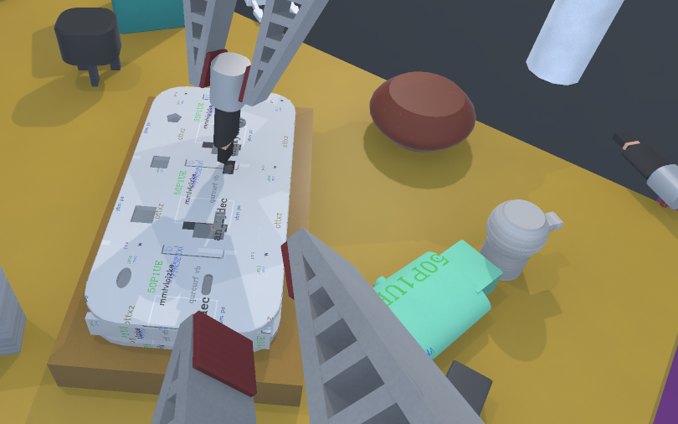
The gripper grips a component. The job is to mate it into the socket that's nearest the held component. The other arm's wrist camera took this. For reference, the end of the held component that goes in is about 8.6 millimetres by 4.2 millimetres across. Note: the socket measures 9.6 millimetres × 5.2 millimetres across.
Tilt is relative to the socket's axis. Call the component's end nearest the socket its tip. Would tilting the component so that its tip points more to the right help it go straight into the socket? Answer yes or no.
yes
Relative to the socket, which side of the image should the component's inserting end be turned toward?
Right
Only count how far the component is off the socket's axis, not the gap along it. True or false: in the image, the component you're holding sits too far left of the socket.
True
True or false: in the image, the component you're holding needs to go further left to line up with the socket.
False
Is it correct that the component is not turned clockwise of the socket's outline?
No
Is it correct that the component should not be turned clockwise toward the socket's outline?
Yes
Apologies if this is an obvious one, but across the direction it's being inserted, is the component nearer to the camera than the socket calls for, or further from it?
further
